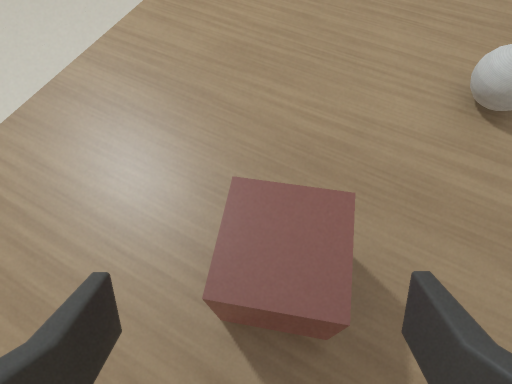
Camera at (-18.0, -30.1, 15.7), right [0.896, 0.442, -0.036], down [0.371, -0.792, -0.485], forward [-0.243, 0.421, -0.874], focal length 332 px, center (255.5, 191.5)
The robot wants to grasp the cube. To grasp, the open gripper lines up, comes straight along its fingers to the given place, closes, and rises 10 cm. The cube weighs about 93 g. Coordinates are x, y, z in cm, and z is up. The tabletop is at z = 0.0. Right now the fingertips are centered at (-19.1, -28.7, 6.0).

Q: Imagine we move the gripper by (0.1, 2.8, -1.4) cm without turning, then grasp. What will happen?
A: It's held firmly, and lifts cleanly.

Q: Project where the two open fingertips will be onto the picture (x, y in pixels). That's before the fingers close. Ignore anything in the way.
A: (183, 239) and (414, 238)

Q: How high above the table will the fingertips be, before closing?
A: 4.6 cm
